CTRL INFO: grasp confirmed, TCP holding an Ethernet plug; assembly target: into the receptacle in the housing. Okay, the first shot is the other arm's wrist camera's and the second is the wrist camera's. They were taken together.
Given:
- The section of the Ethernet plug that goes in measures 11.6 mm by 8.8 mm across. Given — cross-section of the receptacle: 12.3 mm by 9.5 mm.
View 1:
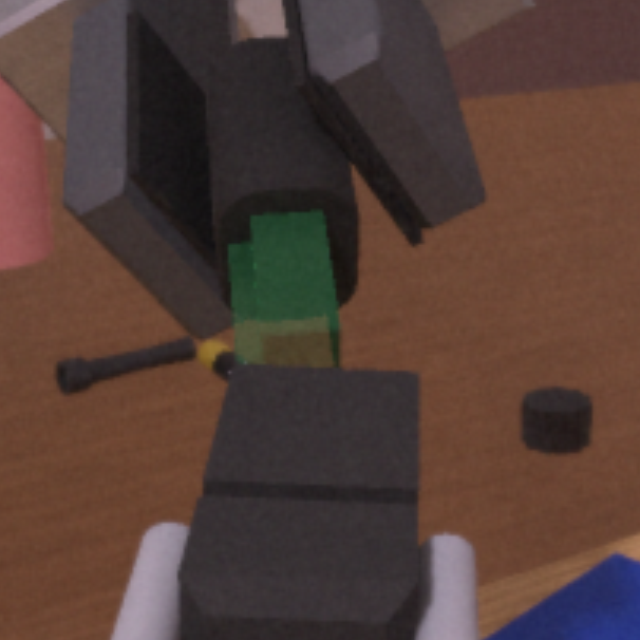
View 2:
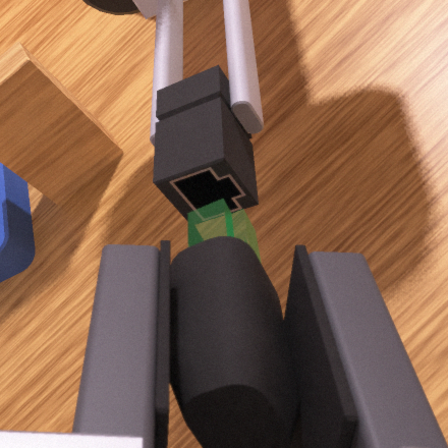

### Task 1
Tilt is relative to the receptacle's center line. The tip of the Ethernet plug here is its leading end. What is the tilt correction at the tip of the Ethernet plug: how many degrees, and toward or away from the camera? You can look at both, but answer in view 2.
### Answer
20.8° toward the camera
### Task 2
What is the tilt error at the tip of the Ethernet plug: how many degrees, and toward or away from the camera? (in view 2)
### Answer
20.8° away from the camera
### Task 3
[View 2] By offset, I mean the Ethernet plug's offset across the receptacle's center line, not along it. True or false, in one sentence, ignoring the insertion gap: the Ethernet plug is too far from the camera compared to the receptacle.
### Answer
False, it is not too far from the camera.
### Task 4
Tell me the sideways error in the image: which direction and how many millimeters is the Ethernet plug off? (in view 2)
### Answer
Right, 2.1 mm
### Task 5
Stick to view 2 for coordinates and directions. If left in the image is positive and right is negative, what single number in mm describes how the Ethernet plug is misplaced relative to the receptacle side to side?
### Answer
-2.1 mm
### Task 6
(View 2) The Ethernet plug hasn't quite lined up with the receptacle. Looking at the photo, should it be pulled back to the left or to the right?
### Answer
It should be pulled back to the left.
